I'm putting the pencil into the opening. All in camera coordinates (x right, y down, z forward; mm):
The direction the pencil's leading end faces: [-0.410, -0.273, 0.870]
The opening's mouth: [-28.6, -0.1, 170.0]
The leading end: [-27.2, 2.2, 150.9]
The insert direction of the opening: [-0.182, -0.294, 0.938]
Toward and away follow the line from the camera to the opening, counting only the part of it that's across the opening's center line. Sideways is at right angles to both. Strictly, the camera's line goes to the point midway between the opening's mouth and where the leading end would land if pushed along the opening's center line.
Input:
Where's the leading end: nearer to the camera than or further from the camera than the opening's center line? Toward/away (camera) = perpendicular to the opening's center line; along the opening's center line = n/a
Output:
Nearer
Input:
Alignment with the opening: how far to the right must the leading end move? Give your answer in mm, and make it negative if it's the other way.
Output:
2
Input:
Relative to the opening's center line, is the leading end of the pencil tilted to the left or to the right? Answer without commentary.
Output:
Left
